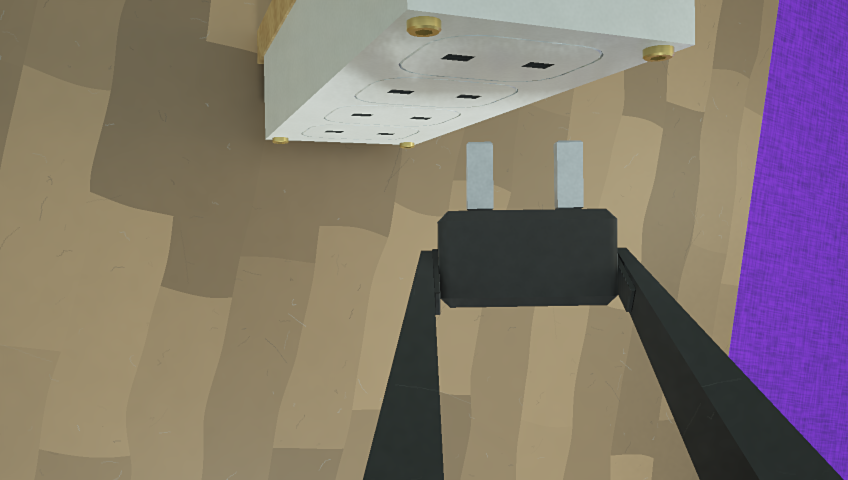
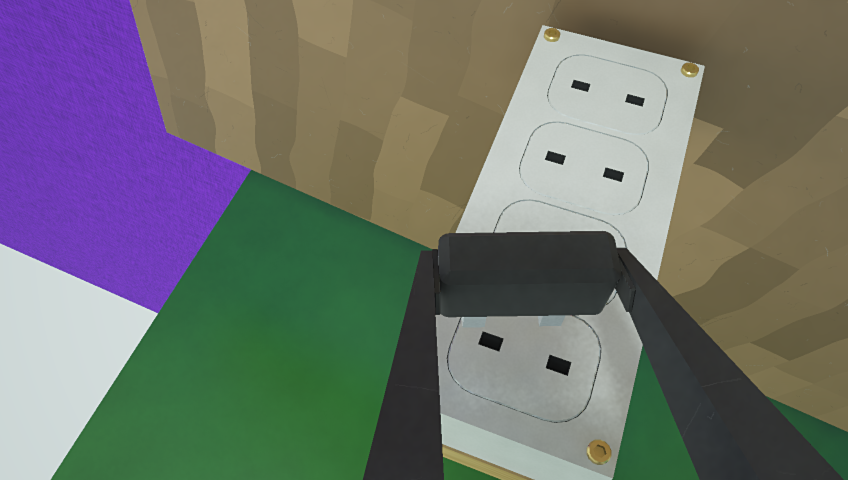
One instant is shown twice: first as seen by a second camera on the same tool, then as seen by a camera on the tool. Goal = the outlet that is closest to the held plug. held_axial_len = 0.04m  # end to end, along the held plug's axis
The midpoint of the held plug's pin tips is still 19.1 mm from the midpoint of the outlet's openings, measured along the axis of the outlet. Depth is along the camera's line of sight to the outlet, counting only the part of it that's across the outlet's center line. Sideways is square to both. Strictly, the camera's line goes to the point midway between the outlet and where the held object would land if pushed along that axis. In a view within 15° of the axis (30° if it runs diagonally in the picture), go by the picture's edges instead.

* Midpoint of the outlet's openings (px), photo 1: (498, 61)
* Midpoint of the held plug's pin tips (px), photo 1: (523, 141)
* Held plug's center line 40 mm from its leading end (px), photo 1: (525, 303)
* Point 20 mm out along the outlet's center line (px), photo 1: (500, 144)
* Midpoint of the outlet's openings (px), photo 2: (524, 353)
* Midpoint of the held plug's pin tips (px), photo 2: (511, 321)
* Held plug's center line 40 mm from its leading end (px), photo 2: (529, 252)
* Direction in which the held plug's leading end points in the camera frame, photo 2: [0.00, 0.51, 0.86]
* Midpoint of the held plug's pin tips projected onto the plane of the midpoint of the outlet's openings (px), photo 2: (504, 345)
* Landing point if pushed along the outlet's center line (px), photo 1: (522, 64)

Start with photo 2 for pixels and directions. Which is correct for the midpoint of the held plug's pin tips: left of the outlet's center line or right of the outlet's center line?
Left

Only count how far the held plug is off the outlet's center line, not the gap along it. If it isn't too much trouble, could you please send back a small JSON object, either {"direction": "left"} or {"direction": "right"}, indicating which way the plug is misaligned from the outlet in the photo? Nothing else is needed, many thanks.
{"direction": "left"}

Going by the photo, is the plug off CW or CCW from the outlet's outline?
It's off 22° CCW.

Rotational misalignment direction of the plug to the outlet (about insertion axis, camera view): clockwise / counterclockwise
counterclockwise

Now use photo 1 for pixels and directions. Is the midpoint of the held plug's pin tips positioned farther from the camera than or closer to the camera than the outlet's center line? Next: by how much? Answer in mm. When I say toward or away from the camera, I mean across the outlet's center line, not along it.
Farther, 3.4 mm

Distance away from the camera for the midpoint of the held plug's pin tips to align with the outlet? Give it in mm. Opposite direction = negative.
-3.4

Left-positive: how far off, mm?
-5.7 mm

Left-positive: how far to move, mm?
5.7 mm
